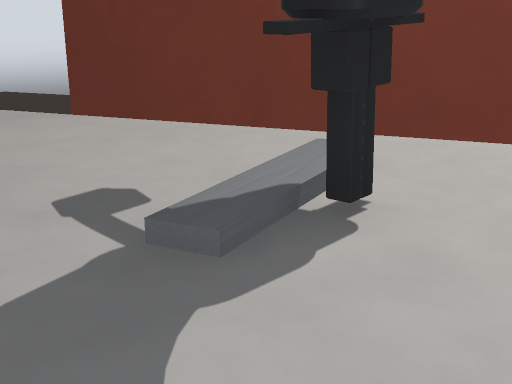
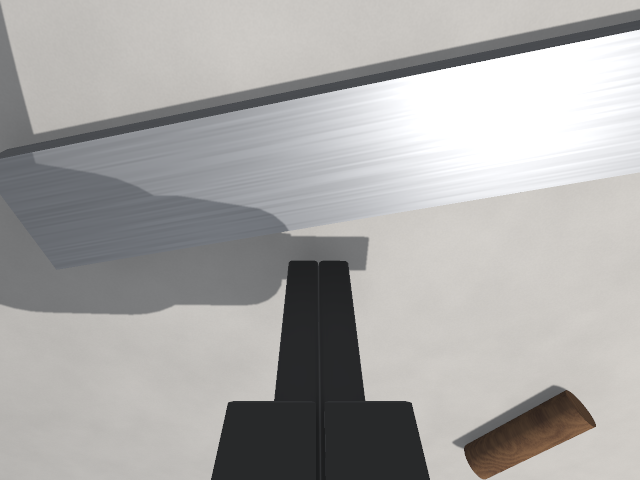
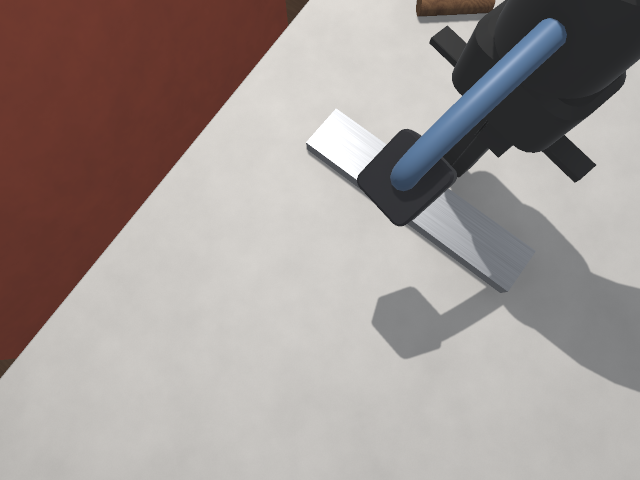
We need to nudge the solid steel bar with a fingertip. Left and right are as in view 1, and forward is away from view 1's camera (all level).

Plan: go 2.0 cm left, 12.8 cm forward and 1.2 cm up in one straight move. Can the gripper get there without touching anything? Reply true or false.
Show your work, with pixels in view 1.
Path of the gripper's tip: (349, 196) to (300, 133)
Height above the table: 0.8 cm to 2.0 cm
After 2.8 cm, a finger hits the solid steel bar at (314, 175).
Answer: false
